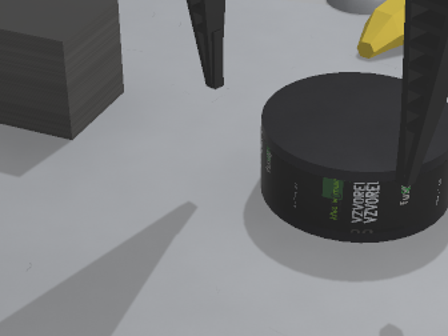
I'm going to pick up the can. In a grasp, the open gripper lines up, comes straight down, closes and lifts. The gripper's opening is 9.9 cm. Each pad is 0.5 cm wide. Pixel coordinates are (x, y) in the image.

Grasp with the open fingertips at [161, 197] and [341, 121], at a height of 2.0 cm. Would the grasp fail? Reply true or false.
true
